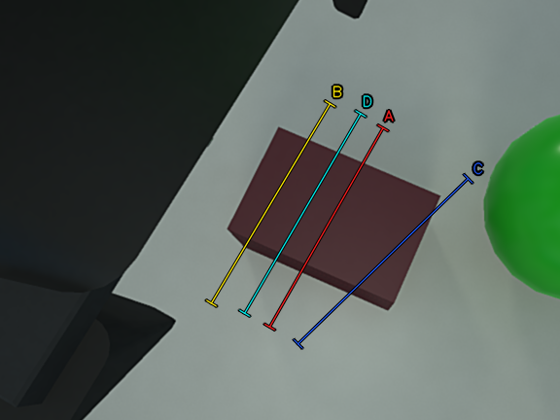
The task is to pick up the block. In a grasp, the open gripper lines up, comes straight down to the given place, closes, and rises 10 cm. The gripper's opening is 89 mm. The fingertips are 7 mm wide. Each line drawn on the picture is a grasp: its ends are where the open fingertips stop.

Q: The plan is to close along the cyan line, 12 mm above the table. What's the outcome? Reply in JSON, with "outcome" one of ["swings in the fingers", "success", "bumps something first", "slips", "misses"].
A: {"outcome": "success"}
